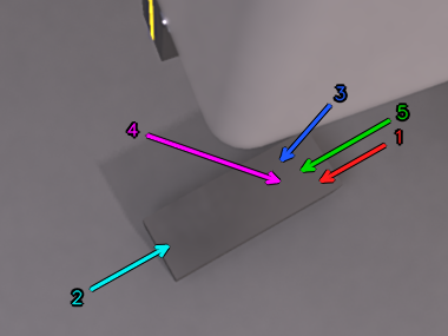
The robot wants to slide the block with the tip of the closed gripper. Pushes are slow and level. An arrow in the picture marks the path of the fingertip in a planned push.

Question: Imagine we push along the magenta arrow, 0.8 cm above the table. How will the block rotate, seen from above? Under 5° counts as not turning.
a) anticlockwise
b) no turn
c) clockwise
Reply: c

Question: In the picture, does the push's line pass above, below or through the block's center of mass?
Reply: Above it

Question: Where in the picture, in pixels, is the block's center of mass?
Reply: (240, 205)

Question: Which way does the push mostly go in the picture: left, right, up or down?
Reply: right

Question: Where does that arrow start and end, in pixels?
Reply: From (148, 135) to (277, 180)
